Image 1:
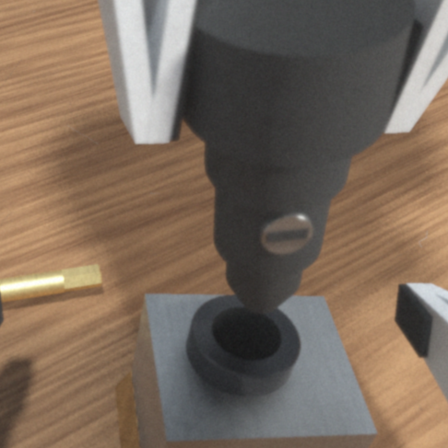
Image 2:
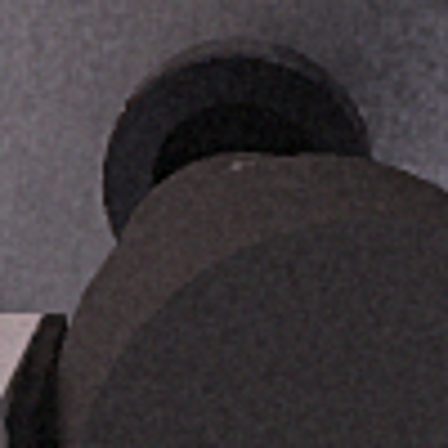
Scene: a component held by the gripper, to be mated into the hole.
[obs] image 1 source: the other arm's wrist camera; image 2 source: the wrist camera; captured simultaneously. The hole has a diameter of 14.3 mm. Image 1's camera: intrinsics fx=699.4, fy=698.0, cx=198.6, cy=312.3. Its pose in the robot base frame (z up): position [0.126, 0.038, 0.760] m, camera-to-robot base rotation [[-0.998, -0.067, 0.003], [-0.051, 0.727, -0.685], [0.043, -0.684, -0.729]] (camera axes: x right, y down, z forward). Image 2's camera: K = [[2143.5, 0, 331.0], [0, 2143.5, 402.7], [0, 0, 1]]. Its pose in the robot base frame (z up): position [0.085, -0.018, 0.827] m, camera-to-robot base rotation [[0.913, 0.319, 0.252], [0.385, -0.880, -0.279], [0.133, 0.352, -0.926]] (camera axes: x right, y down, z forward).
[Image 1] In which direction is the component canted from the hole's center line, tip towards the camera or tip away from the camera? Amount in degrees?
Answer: 7° away
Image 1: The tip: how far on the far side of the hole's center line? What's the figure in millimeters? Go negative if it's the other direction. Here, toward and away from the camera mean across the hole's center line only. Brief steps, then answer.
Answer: Image 1: tip at (260, 299), hole at (246, 332)
Image 2: tip at (213, 228), hole at (238, 188)
Let g be the gap along the axis, d the offset away from image 1's camera, and s the offset to the right in image 1
s ≈ 0.5 mm
In image 1 it looks 7.0 mm out along the axis: 0.71 g + 0.71 d = 7.0
In image 2 it looks 3.5 mm out along the axis: 0.24 g + 0.87 d - 0.42 s = 3.5
Solving: g = 7.7 mm, d = 2.1 mm
So: 2.1
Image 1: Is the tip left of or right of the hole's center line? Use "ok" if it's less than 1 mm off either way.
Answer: ok
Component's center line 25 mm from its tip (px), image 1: (272, 200)
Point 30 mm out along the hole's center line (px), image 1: (286, 214)
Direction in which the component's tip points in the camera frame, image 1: [-0.01, 0.65, 0.76]
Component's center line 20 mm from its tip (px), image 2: (250, 297)
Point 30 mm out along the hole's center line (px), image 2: (220, 291)
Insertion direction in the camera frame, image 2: [0.00, -0.33, 0.94]
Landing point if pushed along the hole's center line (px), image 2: (218, 204)
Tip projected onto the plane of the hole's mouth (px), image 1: (251, 326)
